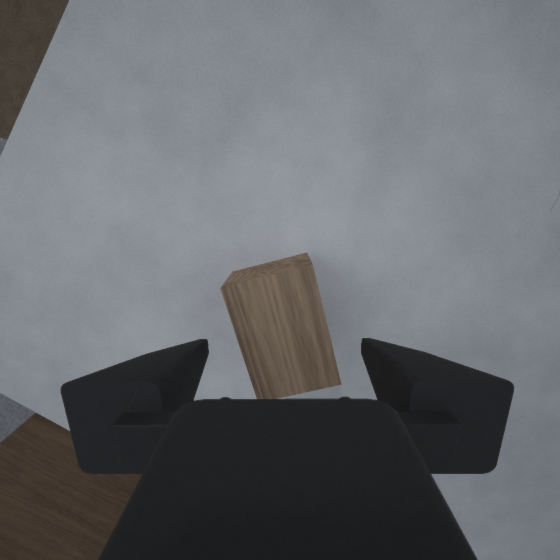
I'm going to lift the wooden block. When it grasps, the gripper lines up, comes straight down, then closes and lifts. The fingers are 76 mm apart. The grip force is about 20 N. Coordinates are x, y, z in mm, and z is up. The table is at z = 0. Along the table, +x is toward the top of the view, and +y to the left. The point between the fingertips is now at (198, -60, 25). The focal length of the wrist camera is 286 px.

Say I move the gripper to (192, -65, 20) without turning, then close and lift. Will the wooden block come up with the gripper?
Yes.
